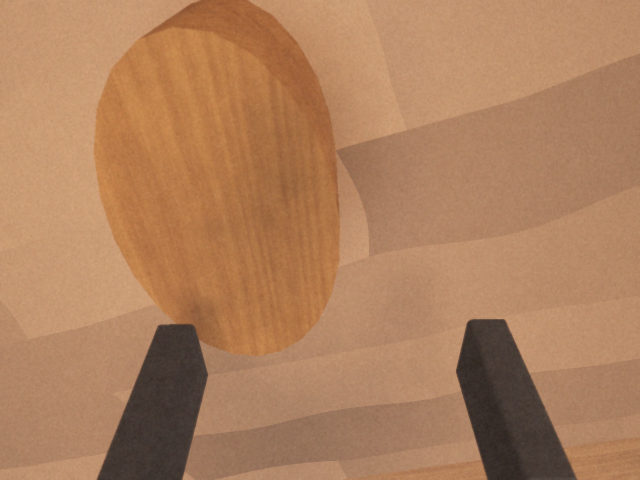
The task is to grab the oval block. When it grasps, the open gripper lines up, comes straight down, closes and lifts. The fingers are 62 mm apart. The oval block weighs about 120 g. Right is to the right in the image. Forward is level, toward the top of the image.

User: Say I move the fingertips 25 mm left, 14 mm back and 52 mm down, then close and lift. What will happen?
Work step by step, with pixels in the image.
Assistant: Open fingertips: (169, 261) and (344, 258)
Their height above the table: 16 mm
Way in: clear.
The fingers overlap it by 28 mm from their tips.
Width at the pads: 51 mm
Once gripped, the pads press on it about 20° from head-on.
Weight: about 120 g
Center of mass: (238, 189), 32 mm horizontally from the middle of where it's gripped
The pads can hold that.
Answer: It's held firmly, and lifts cleanly.
